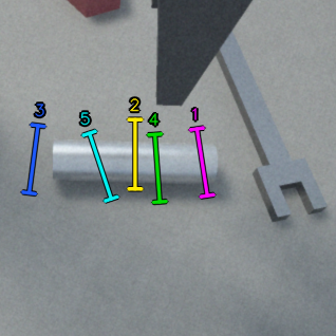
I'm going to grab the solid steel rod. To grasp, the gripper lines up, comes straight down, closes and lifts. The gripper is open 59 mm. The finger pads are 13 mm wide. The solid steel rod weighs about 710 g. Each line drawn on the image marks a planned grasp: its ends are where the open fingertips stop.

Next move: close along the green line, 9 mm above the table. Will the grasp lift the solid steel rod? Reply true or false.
true
